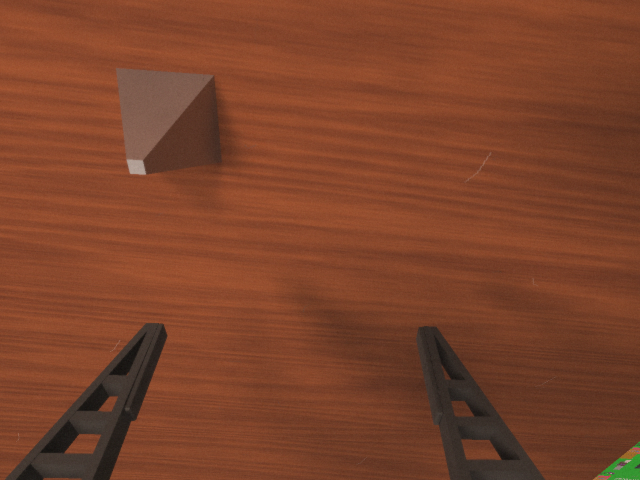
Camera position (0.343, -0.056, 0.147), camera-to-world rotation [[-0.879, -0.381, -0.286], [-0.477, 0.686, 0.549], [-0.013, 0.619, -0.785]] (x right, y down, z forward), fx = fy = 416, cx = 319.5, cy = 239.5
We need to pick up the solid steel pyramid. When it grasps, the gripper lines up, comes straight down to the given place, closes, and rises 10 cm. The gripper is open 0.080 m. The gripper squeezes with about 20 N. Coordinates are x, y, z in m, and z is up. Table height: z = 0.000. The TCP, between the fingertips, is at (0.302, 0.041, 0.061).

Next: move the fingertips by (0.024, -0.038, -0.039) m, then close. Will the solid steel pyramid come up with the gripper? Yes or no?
No

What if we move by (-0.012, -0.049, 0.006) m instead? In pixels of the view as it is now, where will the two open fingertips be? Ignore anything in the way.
(260, 253) and (578, 256)

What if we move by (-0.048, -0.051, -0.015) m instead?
(376, 248) and (634, 251)

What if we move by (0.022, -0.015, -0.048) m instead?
(157, 185) and (371, 187)

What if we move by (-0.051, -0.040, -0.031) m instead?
(362, 243) and (586, 245)

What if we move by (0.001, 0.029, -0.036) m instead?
(172, 299) and (360, 301)

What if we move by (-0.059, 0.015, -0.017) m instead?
(309, 364) and (504, 366)

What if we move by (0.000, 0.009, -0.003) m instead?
(160, 339) and (398, 342)
